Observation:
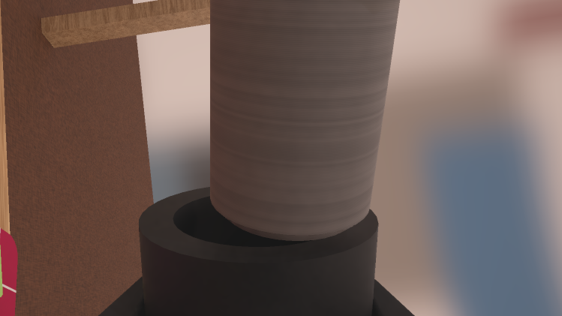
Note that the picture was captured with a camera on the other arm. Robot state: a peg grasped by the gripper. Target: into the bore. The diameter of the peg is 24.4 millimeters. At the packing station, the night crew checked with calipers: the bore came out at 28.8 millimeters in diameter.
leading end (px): (288, 208)
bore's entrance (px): (257, 214)
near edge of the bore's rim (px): (254, 246)
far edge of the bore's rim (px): (259, 191)
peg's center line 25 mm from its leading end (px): (300, 42)
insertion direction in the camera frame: [0.01, 0.96, 0.30]
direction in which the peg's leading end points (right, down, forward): [-0.03, 0.91, 0.42]
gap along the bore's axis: 4 mm
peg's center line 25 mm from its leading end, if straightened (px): (291, 40)
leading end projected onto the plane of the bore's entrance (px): (288, 229)
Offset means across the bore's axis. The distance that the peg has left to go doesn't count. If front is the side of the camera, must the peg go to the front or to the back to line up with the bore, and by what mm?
To the back, 7 mm.
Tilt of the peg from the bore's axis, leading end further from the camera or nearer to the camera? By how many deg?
further, 8°
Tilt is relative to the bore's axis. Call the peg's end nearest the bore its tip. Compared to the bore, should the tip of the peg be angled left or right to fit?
Right.
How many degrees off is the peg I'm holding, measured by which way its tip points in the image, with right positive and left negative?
-3°
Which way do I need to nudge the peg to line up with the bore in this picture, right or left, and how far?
Left, 5 mm
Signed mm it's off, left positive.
-5 mm
